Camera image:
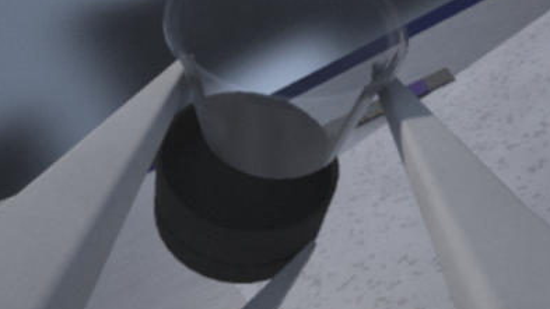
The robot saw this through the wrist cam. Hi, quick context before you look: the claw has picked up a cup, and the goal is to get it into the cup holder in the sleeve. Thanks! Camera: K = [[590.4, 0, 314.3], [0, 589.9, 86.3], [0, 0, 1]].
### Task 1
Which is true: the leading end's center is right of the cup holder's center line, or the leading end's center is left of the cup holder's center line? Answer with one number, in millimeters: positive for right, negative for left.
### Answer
3.9
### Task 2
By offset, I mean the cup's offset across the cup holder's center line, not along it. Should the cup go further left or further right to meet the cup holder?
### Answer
left
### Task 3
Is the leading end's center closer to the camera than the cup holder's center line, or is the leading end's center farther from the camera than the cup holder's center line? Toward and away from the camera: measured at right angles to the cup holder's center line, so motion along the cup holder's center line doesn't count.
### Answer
Closer
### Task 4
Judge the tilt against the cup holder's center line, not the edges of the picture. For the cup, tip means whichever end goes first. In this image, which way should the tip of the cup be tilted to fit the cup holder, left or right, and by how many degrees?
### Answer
Left, 4.1 degrees
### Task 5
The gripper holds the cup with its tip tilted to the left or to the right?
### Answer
The tip is tilted to the right.
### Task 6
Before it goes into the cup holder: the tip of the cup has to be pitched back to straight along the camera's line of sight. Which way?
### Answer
Away from the lens
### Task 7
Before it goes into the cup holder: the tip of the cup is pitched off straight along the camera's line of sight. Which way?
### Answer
Toward the lens
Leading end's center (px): (274, 122)
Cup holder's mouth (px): (250, 156)
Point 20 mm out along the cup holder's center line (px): (261, 103)
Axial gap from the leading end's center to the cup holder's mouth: 19.3 mm
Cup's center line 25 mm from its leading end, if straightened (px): (294, 41)
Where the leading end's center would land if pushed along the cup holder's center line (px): (262, 173)
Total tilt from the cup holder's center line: 4.6°
